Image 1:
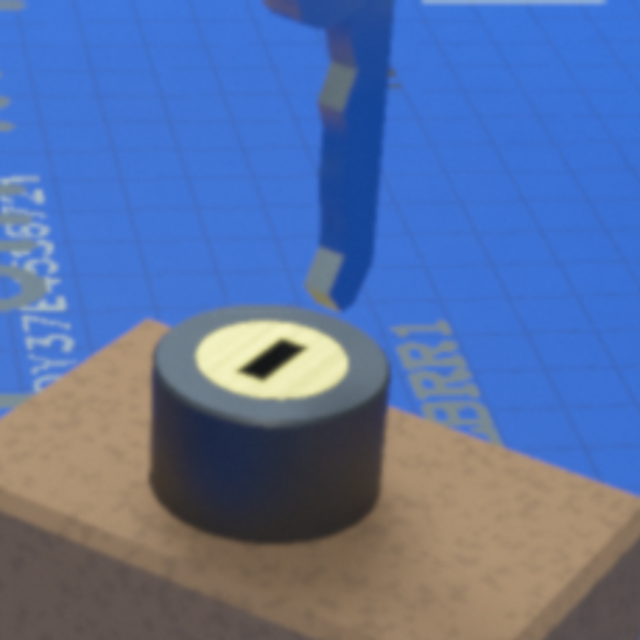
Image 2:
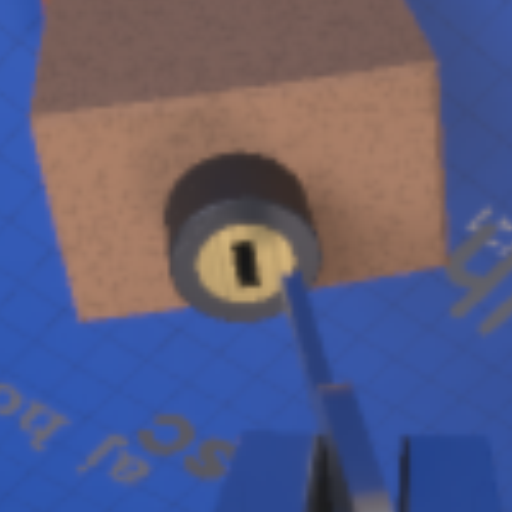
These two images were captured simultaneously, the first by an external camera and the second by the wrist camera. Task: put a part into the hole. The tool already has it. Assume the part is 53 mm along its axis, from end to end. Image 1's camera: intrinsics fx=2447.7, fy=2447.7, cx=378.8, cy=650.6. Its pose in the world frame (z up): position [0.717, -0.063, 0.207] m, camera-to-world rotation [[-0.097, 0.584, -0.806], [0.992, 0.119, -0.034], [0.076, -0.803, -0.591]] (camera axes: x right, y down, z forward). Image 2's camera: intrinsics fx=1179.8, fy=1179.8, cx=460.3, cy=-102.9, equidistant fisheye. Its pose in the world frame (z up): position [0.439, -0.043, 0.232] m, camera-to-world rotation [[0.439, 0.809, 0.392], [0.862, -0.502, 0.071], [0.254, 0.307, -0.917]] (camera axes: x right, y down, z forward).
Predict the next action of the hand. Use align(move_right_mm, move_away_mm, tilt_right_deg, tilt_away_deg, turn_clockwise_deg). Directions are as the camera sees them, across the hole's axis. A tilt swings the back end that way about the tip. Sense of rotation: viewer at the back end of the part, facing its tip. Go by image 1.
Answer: align(-5.2, 1.5, 0, 4, -3)
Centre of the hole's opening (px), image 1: (272, 359)
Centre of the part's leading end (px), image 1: (335, 303)
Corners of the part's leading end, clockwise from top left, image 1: (316, 303), (330, 293), (354, 303), (340, 313)
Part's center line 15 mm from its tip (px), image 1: (347, 148)
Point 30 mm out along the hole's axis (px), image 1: (290, 38)
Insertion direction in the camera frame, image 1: [-0.08, 0.80, 0.59]
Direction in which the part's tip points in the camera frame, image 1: [-0.07, 0.76, 0.64]
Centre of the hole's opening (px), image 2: (245, 264)
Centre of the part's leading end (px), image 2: (288, 279)
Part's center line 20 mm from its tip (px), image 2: (318, 383)
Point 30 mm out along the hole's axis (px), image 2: (272, 409)
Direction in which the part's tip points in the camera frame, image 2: [-0.29, -0.36, 0.89]
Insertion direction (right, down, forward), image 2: [-0.25, -0.31, 0.92]
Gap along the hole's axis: 7 mm
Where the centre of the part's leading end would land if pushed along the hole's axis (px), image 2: (282, 250)
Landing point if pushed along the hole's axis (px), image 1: (330, 372)

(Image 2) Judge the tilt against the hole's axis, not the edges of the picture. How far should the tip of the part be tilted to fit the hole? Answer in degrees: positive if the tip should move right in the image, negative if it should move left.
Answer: +2°

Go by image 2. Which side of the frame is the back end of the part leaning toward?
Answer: Right

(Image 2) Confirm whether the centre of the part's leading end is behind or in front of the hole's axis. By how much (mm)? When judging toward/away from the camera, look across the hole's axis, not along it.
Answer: In front, 1 mm

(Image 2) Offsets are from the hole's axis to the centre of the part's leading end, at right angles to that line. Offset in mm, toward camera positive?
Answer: 1 mm
